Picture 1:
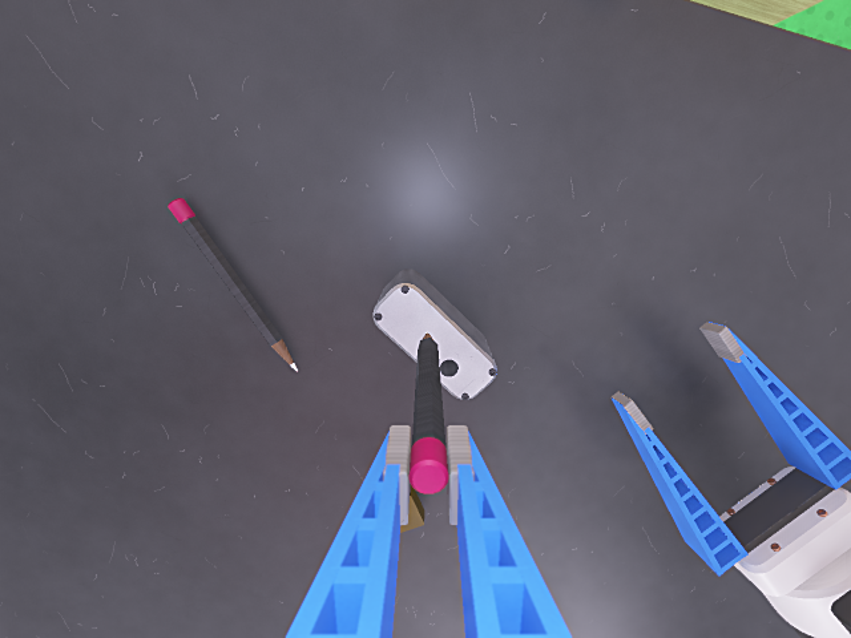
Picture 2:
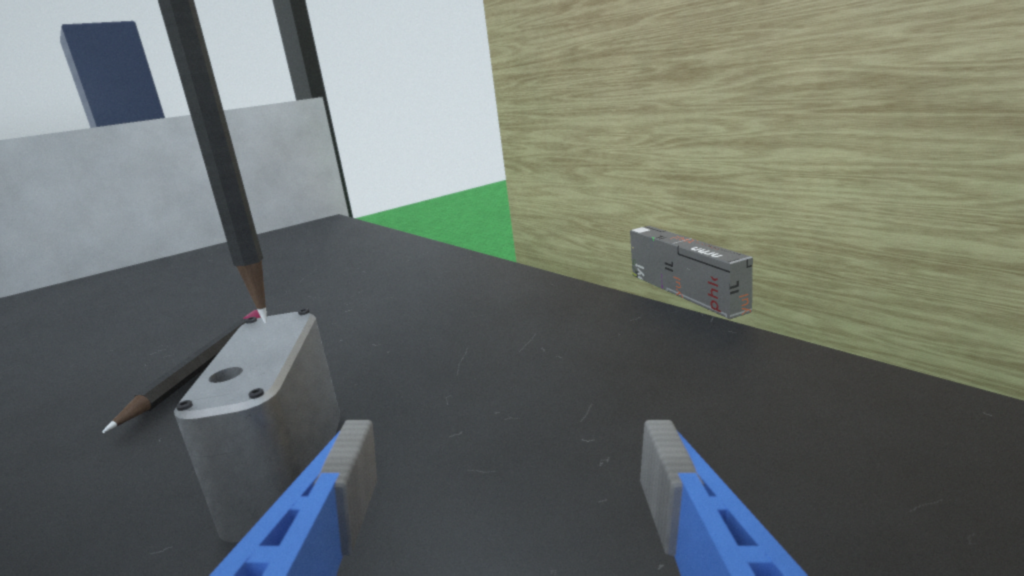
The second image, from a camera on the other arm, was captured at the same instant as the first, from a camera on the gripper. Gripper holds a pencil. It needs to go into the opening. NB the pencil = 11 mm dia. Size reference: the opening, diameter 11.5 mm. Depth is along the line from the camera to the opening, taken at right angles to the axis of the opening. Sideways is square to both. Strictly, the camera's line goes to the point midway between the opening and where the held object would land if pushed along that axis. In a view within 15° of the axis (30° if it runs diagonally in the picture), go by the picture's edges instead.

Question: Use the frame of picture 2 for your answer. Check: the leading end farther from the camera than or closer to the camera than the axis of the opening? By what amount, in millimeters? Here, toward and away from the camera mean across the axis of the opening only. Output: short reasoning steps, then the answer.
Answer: Picture 2: leading end at [265, 322], opening at [225, 374]
Picture 1: leading end at [427, 332], opening at [449, 368]
Let g be the gap along the axis, d the offset away from picture 2's camera, and s the offset to the right in picture 2
s ≈ 18.2 mm
In picture 2 it looks 14.8 mm out along the axis: 0.93 g + 0.37 d - 0.02 s = 14.8
In picture 1 it looks -9.7 mm across the axis (right is positive): -0.87 d + 0.5 s = -9.7
Solving: g = 7.7 mm, d = 21.6 mm
Final answer: farther, 21.6 mm
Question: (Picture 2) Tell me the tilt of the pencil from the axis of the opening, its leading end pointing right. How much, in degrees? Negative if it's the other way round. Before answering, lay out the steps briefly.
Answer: Leading end at [265, 322]
50 mm back along its center line: [231, 198]
If it were straight, that would be at [229, 198]
The difference has a component of 1.3 px right
At about 2.95 px/mm, that's 1.3 / 2.95 = 0.4 mm
Its rear end leans asin(0.4 / 50) = 0° that way
Final answer: 0
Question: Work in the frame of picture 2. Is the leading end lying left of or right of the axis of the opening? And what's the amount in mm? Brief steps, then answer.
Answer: Leading end at [265, 322], opening at [225, 374]
Gap along the axis ≈ 7.6 mm
Pushed straight in, it lands at [270, 339]
Its miss has a component of 52.8 px right
Scale that way ≈ 2.9 px/mm
Offset = 52.8 / 2.9 = 18.2 mm
Final answer: right, 18.2 mm
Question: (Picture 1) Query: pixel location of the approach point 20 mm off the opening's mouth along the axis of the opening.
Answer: [450, 381]
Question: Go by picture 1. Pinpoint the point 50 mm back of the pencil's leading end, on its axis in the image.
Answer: [427, 364]
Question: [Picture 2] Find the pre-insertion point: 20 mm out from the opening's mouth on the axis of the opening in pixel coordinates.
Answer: [209, 323]
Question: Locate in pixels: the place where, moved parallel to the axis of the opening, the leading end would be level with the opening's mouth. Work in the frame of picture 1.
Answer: [427, 328]
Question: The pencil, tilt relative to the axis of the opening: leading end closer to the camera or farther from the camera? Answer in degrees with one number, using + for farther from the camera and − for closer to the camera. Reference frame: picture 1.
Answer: 0
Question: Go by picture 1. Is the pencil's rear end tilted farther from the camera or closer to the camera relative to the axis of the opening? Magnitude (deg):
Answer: 0°
